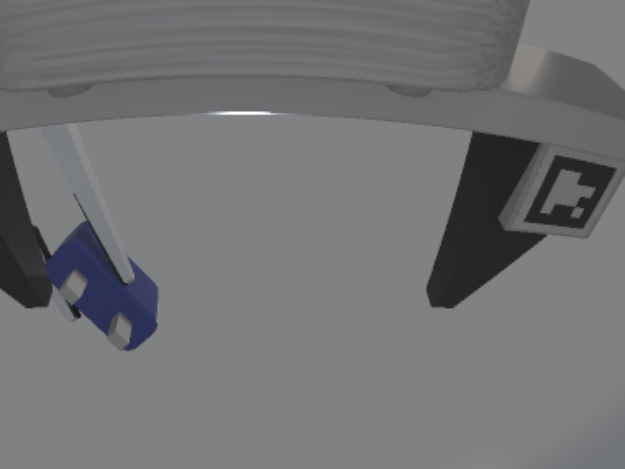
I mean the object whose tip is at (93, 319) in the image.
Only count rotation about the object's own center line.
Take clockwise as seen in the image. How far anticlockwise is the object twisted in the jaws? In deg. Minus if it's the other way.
+7.9
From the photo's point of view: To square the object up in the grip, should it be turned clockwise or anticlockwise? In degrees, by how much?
clockwise, 7.9°
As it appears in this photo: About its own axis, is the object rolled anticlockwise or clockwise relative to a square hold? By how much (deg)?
anticlockwise, 7.9°
